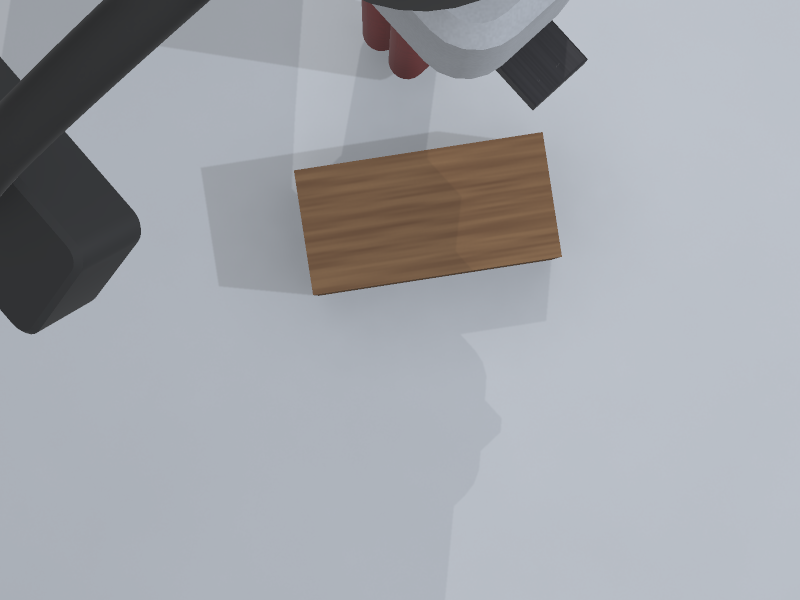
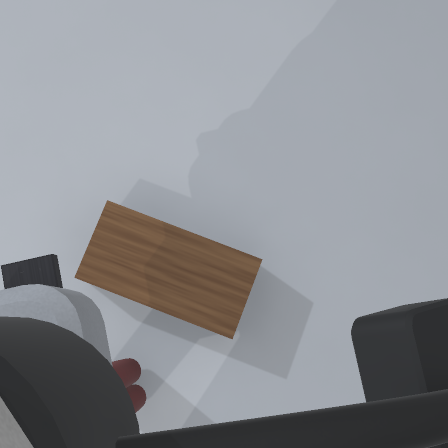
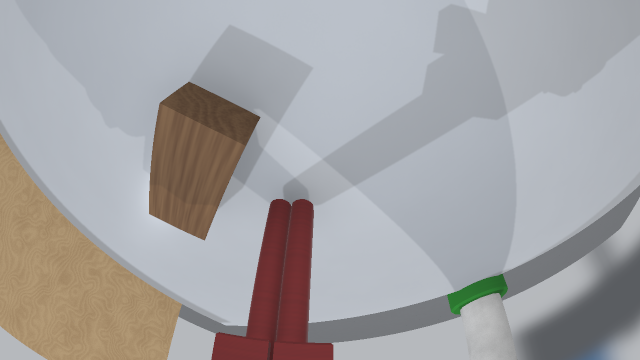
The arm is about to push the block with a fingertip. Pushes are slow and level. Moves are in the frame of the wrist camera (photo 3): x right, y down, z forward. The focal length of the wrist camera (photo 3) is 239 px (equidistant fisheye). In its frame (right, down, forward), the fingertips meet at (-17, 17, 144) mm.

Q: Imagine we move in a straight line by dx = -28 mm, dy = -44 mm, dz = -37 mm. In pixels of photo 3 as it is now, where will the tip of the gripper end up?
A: (226, 124)

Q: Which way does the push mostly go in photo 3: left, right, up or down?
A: up

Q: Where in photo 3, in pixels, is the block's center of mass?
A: (193, 171)

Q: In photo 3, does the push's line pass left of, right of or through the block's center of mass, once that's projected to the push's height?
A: Right of it

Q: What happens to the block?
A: It slides, and turns counterclockwise by about 30° (seen from above).

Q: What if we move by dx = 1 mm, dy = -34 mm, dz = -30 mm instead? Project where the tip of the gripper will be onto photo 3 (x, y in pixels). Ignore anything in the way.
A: (287, 145)

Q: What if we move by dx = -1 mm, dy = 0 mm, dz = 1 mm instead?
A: (291, 207)

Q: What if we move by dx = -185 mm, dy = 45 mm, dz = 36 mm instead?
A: (122, 240)
